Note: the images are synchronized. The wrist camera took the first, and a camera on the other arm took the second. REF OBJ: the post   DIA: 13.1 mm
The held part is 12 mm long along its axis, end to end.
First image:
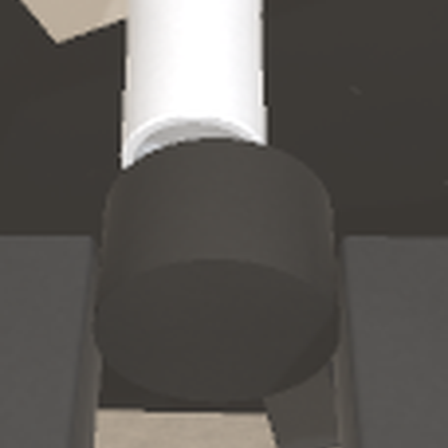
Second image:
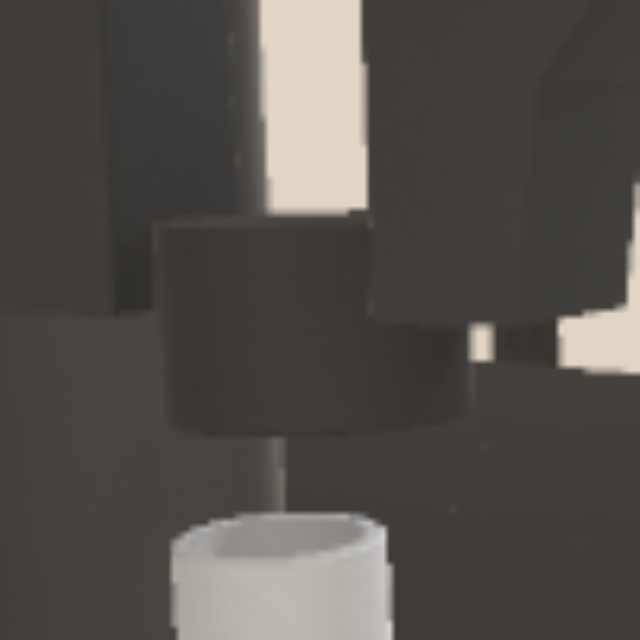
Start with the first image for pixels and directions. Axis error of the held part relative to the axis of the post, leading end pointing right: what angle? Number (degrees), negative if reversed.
1

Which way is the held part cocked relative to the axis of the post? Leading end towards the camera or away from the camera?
away

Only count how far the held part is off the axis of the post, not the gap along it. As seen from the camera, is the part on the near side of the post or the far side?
near
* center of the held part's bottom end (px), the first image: x=218, y=212
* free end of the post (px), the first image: x=193, y=162
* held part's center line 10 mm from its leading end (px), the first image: x=216, y=312
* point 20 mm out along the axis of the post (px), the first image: x=193, y=363
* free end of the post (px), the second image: x=278, y=536
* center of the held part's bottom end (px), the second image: x=320, y=416
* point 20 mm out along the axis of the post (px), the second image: x=257, y=210
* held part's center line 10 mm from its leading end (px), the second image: x=313, y=252
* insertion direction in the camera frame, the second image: [0.03, 0.98, 0.19]
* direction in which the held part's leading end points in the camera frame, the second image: [0.03, 0.99, 0.13]
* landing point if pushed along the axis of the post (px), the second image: x=327, y=531
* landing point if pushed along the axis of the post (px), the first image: x=217, y=146

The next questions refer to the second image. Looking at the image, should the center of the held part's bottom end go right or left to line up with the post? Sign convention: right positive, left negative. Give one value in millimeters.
-3.0

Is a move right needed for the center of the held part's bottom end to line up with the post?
no
